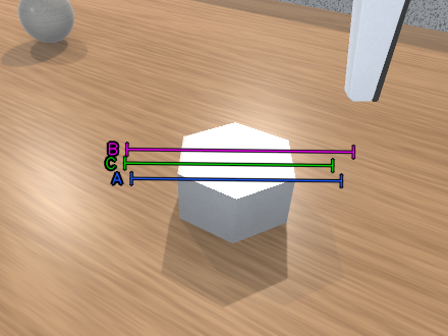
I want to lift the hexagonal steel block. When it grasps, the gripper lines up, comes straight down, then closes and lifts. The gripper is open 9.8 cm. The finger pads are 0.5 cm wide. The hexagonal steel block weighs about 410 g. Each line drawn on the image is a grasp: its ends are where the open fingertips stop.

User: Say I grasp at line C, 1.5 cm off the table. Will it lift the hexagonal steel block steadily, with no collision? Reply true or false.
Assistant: true
